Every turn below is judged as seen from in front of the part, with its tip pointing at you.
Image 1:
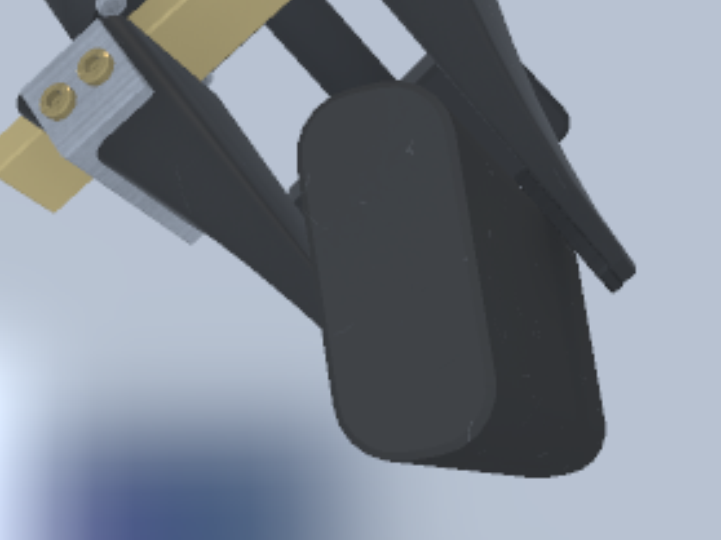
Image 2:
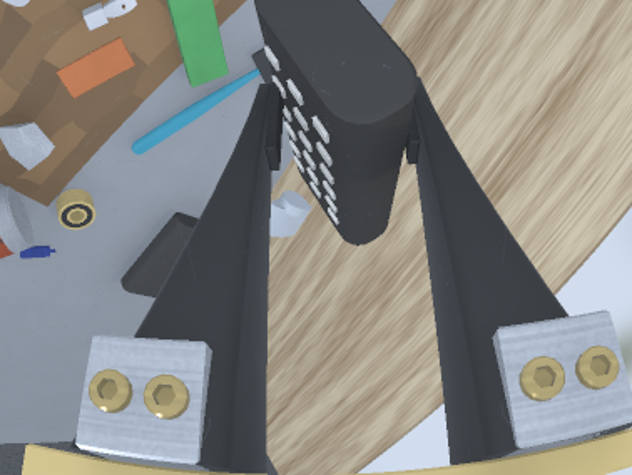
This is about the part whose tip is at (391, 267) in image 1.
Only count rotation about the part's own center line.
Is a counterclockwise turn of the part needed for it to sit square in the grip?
Yes

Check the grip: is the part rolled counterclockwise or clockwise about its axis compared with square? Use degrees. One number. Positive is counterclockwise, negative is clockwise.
-30
